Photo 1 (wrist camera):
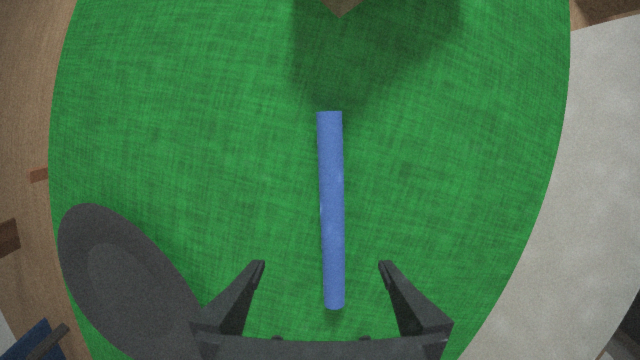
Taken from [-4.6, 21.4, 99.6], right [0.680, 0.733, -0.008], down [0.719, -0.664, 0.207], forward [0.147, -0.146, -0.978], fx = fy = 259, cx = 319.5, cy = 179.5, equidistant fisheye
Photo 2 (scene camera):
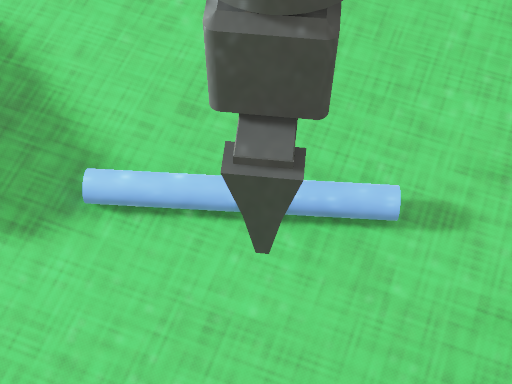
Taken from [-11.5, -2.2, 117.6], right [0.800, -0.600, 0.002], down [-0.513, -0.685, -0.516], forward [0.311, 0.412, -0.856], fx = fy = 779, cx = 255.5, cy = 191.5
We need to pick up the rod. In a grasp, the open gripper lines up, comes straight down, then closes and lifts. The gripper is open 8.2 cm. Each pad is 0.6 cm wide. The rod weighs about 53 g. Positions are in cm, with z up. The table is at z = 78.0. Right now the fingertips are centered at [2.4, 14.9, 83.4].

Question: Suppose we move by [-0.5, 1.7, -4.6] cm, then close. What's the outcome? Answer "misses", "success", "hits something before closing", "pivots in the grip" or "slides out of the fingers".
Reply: success
